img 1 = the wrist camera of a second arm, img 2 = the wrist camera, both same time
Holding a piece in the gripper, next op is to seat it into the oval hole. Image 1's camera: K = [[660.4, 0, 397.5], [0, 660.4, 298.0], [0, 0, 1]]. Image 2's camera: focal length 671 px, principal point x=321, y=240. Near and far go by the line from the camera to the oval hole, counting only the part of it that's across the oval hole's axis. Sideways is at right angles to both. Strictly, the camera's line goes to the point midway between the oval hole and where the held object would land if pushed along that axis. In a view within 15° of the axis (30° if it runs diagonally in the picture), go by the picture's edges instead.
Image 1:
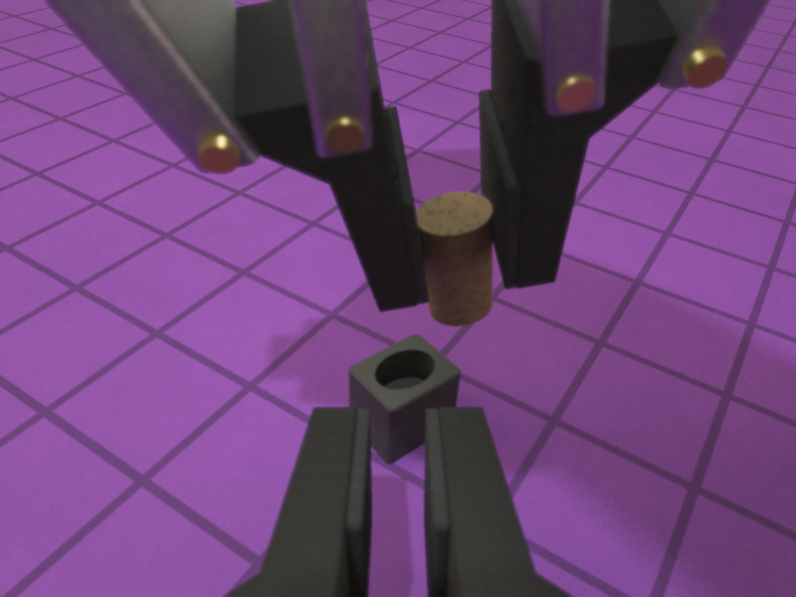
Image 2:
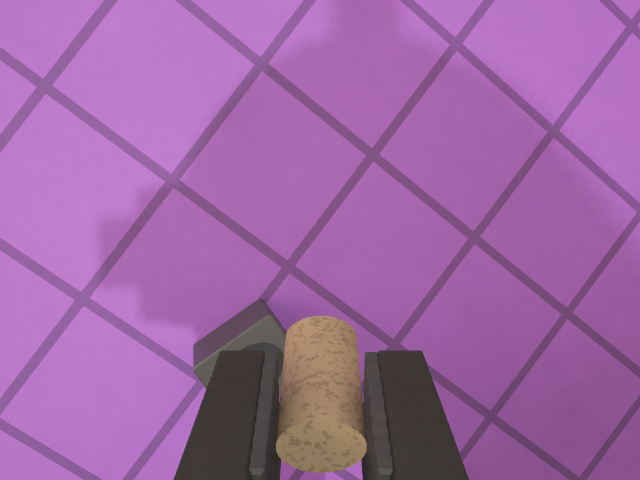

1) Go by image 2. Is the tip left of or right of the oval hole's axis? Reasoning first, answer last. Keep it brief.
Tip at x=321, y=338, oval hole at x=252, y=370
Gap along the axis ≈ 9.4 mm
Pushed straight in, it lands at x=312, y=326
Its miss has a component of 73.2 px right
Scale that way ≈ 5.06 px/mm
Offset = 73.2 / 5.06 = 14.5 mm
Answer: Right
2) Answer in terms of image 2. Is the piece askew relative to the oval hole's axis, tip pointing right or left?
Right
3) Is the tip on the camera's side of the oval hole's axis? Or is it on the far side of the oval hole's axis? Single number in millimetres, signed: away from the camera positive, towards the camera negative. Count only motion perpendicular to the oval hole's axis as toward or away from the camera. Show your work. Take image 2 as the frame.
Image 2: tip at x=321, y=338, oval hole at x=252, y=370
Image 1: tip at x=460, y=306, oval hole at x=405, y=368
Let g be the gap along the axis, d the offset away from image 2's camera, and s the offset to the right in image 2
s ≈ 14.5 mm
In image 2 it looks -1.8 mm out along the axis: 0.31 g + 0.94 d - 0.16 s = -1.8
In image 1 it looks 13.8 mm out along the axis: 0.7 g - 0.59 d + 0.39 s = 13.8
Solving: g = 9.5 mm, d = -2.6 mm
Answer: -2.6
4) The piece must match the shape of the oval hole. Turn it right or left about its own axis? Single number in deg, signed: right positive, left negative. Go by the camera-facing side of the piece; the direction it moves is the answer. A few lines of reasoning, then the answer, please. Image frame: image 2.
Across its tip, its midline runs from x=286, y=338 to x=356, y=338
Matched to the oval hole, that would run from x=291, y=353 to x=351, y=321
So it's rolled about 32° right
Answer: -32
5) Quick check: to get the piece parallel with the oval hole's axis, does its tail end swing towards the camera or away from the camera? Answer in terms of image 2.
Towards
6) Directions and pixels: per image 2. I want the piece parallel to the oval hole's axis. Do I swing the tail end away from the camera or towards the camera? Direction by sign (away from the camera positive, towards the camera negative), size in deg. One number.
-11
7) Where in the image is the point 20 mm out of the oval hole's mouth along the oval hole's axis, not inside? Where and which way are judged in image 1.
x=410, y=293
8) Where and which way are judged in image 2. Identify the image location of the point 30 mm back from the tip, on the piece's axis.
x=321, y=446
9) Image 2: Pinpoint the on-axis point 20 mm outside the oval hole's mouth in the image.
x=263, y=406
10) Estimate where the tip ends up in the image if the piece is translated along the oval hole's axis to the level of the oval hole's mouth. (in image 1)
x=456, y=339
